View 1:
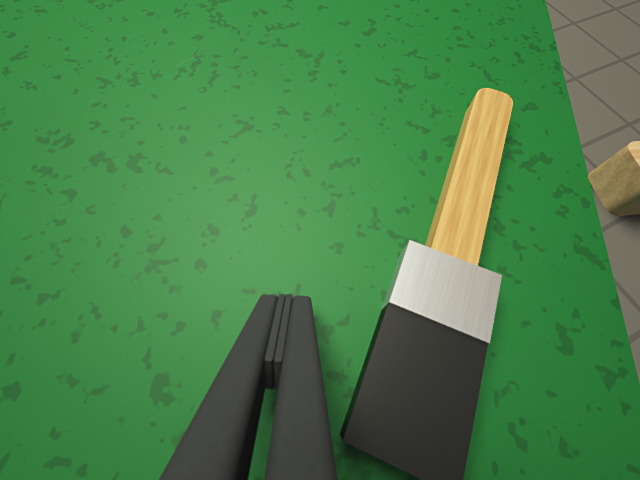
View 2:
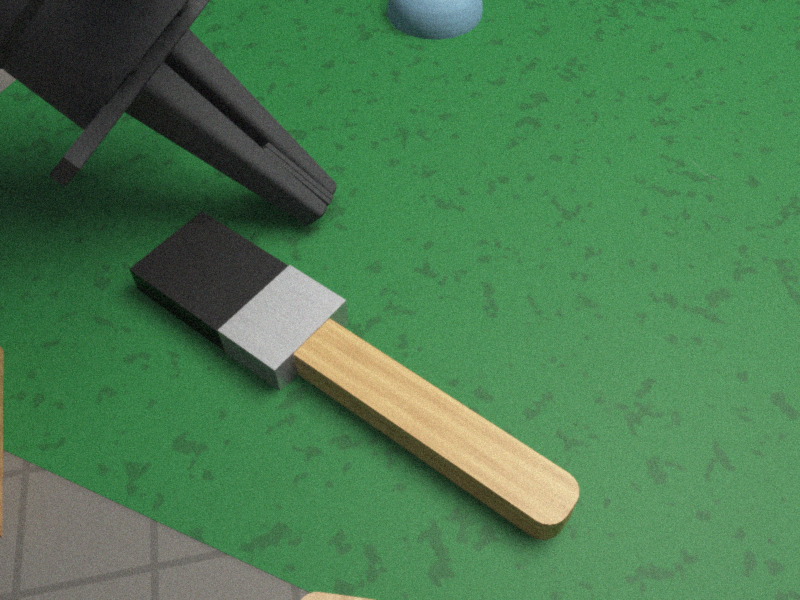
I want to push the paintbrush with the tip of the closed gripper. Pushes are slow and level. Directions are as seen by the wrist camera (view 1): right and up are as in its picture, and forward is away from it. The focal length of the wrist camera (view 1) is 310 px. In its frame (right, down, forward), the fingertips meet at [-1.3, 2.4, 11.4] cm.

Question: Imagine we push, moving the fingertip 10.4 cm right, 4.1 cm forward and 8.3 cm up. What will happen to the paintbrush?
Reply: It slides, and turns clockwise by about 10° (seen from above).
